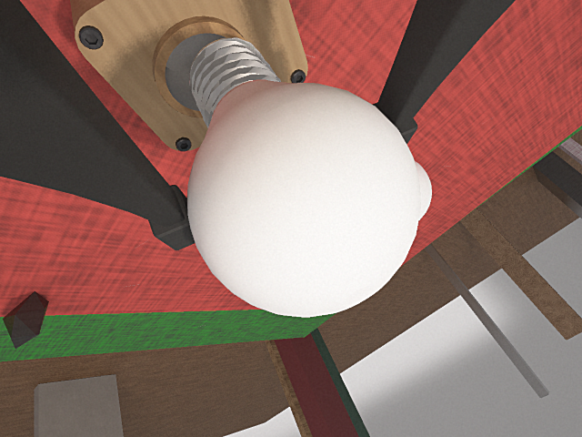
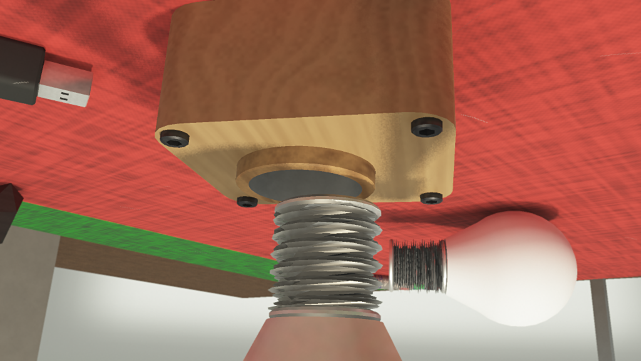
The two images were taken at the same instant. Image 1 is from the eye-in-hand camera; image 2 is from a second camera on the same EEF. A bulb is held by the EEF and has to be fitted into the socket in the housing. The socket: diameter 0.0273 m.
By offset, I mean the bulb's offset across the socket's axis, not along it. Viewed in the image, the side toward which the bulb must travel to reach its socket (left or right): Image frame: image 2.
Left
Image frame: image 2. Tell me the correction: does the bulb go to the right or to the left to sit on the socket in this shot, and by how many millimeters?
To the left, 5.5 millimeters
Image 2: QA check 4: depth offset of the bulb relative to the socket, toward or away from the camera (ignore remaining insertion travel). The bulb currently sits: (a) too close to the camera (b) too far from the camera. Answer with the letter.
a
